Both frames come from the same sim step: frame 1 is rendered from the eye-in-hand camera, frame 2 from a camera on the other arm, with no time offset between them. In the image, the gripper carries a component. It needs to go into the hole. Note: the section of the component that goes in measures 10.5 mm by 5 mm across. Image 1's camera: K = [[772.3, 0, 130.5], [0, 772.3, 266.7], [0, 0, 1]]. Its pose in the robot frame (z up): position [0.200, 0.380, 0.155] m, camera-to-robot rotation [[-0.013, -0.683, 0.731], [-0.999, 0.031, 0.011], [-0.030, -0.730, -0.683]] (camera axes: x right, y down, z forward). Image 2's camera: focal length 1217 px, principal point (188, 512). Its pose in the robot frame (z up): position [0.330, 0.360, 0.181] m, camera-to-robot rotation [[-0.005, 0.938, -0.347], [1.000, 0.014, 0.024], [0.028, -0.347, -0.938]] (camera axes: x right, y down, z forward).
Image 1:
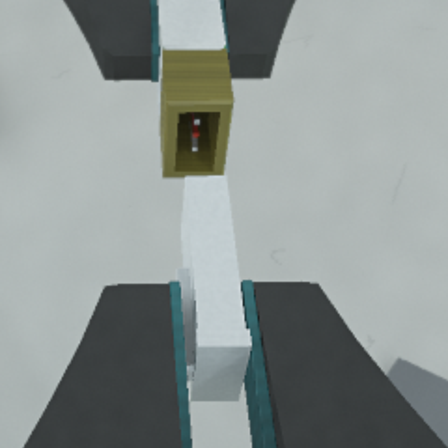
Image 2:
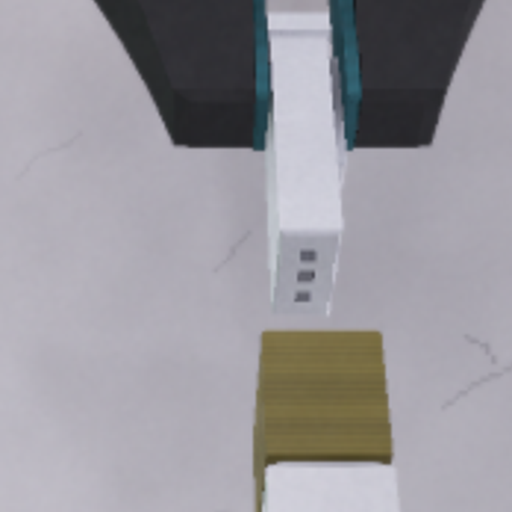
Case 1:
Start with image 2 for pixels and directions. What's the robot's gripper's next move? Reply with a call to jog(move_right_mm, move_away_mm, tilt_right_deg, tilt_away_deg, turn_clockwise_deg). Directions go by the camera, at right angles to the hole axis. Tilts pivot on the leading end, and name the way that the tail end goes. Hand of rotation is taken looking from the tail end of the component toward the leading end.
jog(0.0, 0.0, 0, 0, 0)
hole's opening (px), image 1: (196, 143)
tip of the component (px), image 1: (202, 203)
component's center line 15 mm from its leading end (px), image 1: (212, 300)
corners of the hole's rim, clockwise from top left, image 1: (178, 112), (220, 112), (213, 171), (174, 172)
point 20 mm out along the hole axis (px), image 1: (208, 259)
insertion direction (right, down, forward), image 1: [-0.02, -0.80, 0.61]
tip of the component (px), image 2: (305, 276)
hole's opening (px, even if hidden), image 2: (312, 384)
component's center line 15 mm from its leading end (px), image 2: (297, 145)
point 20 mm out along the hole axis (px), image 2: (300, 194)
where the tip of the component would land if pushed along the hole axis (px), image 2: (312, 384)
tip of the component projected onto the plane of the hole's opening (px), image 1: (196, 143)
